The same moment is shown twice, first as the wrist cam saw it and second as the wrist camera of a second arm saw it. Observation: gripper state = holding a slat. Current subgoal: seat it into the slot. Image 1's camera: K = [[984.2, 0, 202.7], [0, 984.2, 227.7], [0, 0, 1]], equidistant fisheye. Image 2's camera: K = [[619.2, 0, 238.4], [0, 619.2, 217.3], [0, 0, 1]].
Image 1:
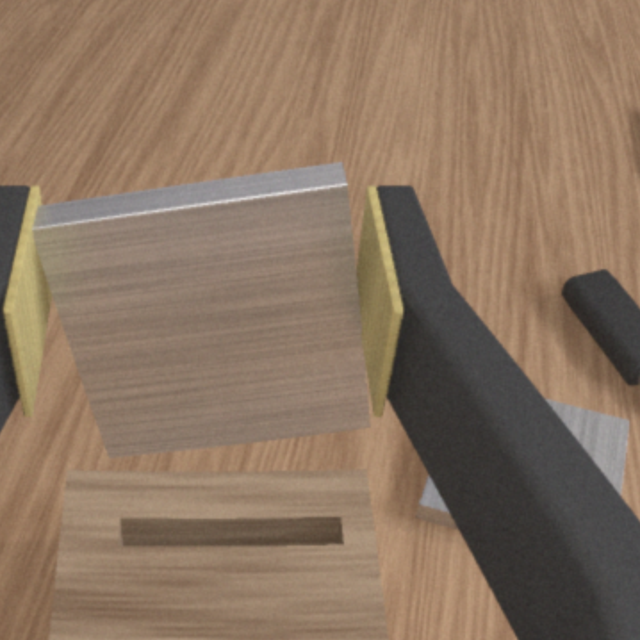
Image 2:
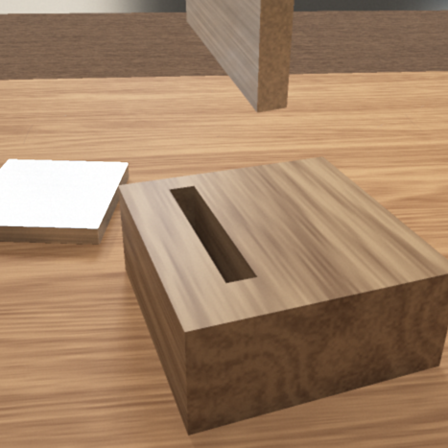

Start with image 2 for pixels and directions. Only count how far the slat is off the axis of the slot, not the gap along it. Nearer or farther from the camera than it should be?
farther

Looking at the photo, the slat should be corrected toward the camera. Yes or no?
Yes

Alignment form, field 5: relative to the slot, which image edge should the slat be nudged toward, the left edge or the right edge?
Left edge

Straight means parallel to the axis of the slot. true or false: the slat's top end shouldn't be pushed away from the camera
false
